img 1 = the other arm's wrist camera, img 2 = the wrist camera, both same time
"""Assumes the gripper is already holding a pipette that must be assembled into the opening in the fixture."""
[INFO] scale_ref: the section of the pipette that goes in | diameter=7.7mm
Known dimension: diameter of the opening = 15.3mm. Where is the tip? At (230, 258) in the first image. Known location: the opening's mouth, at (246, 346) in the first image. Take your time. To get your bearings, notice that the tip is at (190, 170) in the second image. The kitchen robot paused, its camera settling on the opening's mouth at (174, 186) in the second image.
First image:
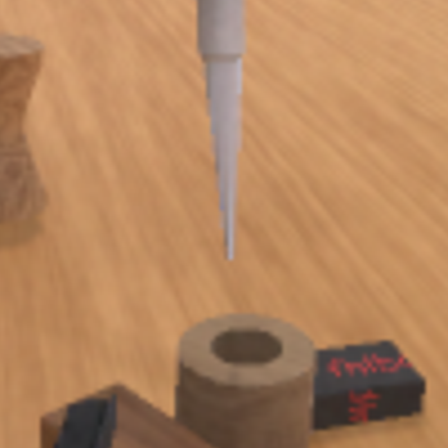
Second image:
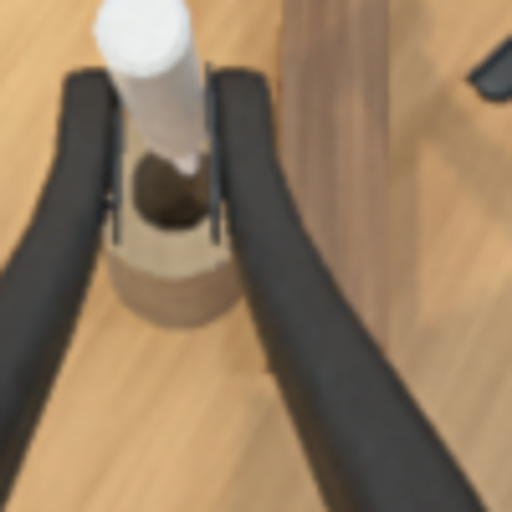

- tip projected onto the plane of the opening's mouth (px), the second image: (192, 205)
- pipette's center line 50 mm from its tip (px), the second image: (170, 109)
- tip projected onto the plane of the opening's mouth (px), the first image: (226, 346)
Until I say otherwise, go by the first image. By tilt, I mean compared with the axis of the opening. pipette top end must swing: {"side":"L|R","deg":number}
{"side":"R","deg":5}
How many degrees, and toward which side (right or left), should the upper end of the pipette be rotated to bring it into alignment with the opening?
5° to the right
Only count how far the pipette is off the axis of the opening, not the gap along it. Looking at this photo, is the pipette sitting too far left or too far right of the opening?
It's sitting too far left.
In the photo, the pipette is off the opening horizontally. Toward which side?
The left side
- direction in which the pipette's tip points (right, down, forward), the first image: [0.03, 0.98, 0.21]
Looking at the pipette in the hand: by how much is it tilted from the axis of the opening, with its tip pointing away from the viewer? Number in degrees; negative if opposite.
-7
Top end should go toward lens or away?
toward
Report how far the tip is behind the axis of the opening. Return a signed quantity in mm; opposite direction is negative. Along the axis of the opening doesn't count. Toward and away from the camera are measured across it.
0
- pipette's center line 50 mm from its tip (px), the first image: (220, 10)
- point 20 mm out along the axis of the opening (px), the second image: (171, 150)
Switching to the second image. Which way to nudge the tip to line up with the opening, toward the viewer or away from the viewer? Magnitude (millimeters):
away, 3 mm
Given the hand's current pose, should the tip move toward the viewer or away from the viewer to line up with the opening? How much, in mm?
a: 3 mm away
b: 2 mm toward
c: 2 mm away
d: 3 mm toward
a
